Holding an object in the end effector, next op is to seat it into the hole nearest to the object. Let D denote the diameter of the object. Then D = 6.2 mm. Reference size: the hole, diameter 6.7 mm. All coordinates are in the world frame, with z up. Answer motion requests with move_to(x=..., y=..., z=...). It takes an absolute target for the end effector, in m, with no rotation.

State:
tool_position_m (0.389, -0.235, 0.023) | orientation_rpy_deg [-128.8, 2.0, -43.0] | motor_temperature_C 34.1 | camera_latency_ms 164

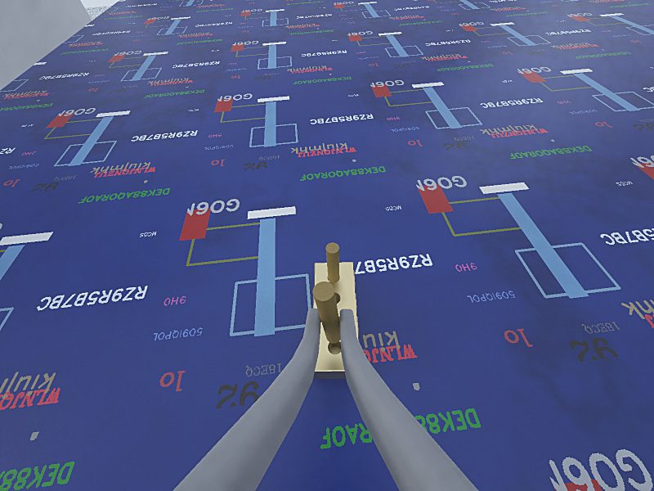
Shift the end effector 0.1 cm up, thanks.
move_to(x=0.389, y=-0.235, z=0.024)
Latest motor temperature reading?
34.1 C
